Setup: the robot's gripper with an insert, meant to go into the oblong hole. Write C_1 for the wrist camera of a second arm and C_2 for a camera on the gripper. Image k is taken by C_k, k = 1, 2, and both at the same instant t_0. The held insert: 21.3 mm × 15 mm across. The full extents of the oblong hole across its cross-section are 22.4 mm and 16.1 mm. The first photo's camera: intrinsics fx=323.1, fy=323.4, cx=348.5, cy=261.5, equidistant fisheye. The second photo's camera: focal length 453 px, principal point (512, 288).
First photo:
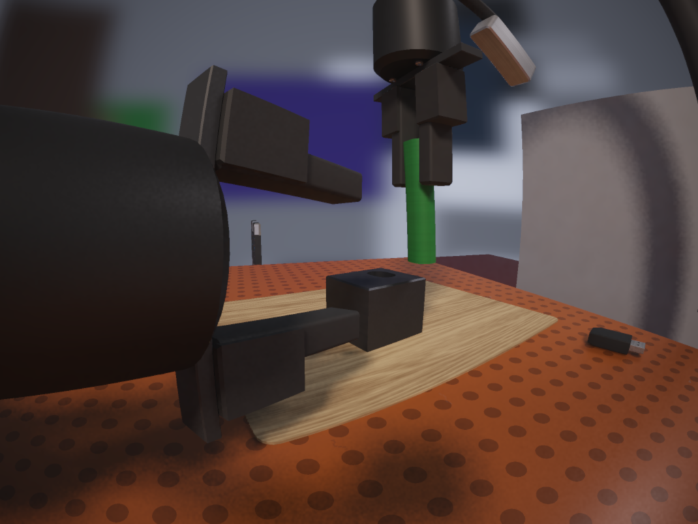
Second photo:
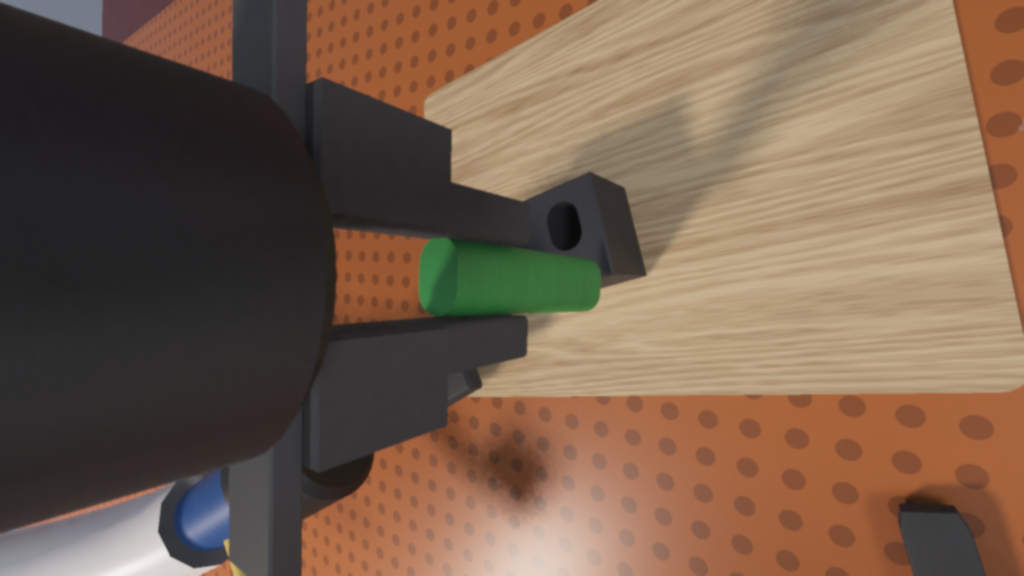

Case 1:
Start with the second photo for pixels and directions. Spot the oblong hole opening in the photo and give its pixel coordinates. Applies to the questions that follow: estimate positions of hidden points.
(564, 226)

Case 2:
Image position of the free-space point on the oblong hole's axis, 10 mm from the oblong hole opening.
(552, 223)

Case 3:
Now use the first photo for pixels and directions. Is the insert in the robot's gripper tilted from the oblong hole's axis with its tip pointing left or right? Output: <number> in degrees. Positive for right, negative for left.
3

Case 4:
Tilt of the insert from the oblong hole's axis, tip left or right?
right

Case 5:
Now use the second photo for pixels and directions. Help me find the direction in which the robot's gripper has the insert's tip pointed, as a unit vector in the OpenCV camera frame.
[0.62, 0.03, 0.79]

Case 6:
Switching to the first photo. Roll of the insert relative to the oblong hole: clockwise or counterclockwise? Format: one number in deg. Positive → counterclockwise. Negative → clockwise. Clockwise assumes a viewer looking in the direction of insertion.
-16

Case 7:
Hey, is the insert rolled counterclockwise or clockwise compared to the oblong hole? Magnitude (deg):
clockwise, 16°

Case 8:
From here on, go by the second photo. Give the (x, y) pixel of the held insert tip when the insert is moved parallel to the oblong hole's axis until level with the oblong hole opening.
(596, 285)

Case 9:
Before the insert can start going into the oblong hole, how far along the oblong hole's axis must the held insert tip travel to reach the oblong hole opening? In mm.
12.4 mm

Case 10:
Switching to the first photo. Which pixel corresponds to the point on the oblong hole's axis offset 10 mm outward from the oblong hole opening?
(381, 260)

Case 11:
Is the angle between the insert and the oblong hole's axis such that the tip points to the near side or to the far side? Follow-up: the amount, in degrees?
0°

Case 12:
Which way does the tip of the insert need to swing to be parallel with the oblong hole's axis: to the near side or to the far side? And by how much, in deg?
0°

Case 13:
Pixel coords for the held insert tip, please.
(421, 261)

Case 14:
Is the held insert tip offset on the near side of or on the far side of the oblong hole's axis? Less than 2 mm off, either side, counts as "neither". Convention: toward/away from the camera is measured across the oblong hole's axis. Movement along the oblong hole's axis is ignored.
near side

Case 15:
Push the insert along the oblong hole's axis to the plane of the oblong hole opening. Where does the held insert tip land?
(420, 279)

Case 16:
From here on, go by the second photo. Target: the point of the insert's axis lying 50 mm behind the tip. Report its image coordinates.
(505, 280)

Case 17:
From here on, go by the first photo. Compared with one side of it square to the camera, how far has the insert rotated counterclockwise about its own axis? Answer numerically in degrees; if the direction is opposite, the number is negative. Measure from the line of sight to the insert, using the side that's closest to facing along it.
34

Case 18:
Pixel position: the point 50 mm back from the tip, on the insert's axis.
(419, 184)

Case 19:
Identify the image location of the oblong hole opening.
(381, 274)

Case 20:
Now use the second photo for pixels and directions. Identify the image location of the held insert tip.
(583, 285)

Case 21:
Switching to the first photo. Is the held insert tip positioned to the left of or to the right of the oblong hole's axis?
right

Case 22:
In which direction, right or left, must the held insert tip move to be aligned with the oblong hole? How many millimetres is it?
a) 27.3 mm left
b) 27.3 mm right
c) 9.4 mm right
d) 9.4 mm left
a
